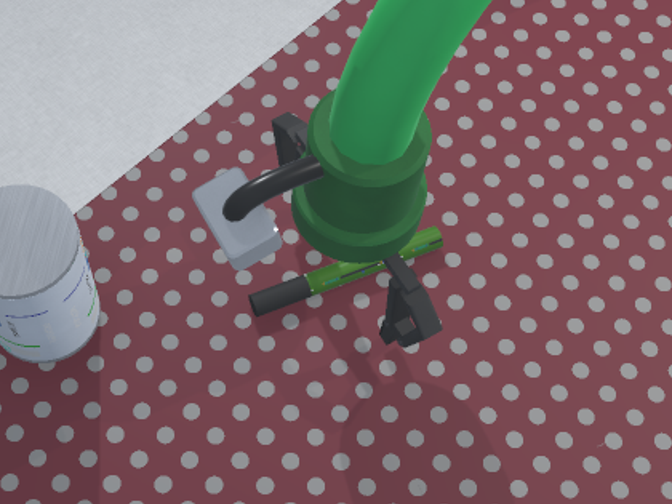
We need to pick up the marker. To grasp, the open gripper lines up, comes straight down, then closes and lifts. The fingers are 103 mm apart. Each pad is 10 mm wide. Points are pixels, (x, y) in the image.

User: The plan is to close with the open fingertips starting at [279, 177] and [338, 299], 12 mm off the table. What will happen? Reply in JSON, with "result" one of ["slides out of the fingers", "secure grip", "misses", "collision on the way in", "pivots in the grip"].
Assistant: {"result": "slides out of the fingers"}
